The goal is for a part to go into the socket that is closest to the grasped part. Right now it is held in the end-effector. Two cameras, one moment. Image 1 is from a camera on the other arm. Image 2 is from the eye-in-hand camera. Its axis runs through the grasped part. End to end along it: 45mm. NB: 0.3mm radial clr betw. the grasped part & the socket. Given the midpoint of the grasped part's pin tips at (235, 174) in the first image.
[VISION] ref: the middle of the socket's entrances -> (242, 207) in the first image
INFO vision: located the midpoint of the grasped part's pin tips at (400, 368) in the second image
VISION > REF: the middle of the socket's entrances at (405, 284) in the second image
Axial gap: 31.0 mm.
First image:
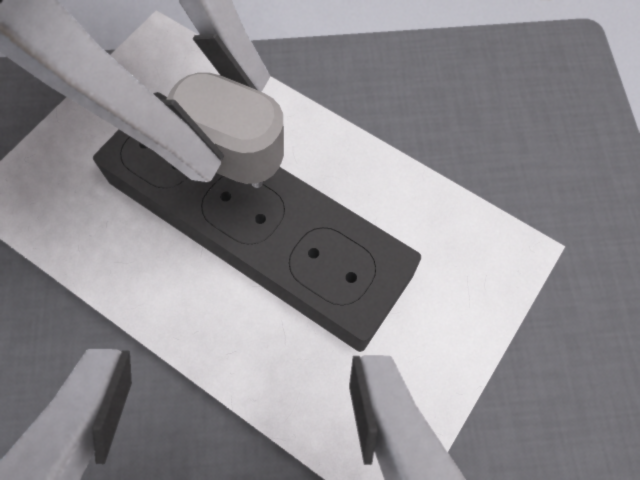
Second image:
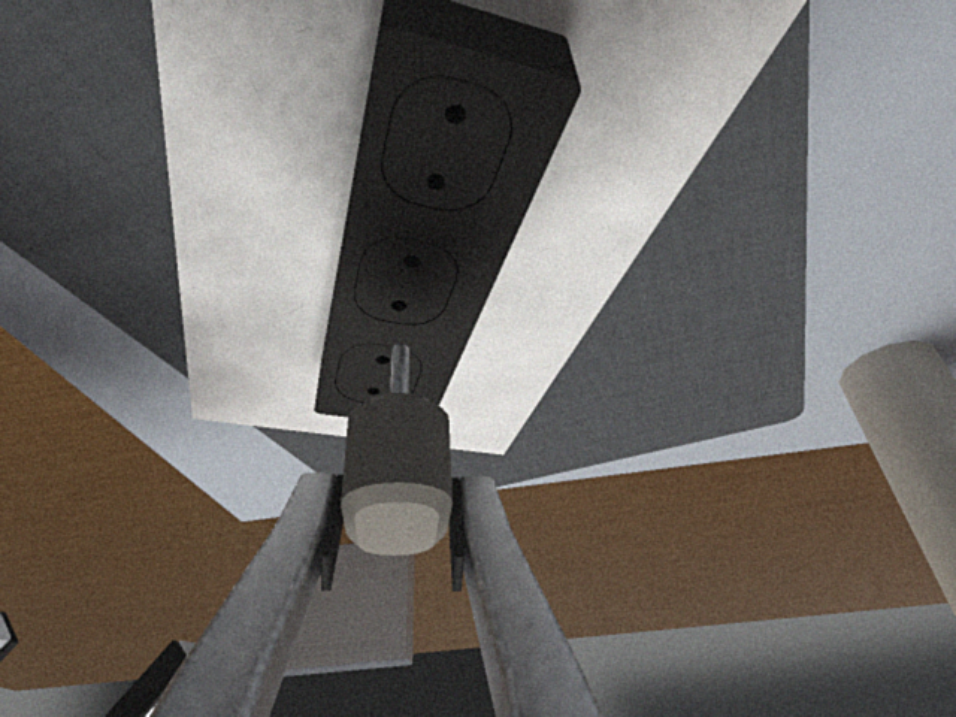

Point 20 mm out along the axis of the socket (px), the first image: (237, 186)
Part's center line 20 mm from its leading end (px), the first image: (230, 146)
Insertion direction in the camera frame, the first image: [0.00, 0.39, 0.92]
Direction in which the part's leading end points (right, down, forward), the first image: [-0.05, 0.38, 0.92]
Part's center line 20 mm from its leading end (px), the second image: (398, 434)
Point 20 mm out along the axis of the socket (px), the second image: (403, 335)
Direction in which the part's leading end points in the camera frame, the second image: [-0.06, -0.81, 0.58]
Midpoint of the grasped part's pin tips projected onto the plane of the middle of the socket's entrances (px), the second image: (403, 286)
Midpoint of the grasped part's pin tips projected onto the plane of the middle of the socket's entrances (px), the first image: (244, 208)

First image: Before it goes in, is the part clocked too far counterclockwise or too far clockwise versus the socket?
counterclockwise

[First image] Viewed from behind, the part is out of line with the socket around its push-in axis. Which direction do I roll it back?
Clockwise

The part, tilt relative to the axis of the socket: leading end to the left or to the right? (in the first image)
Left

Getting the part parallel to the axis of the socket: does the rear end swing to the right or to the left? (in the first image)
Left

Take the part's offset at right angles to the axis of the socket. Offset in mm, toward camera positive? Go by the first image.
1 mm

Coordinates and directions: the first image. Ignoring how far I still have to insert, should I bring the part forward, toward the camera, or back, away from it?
I should bring it back.

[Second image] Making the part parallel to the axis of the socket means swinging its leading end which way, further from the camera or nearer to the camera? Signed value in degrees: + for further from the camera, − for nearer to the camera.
2
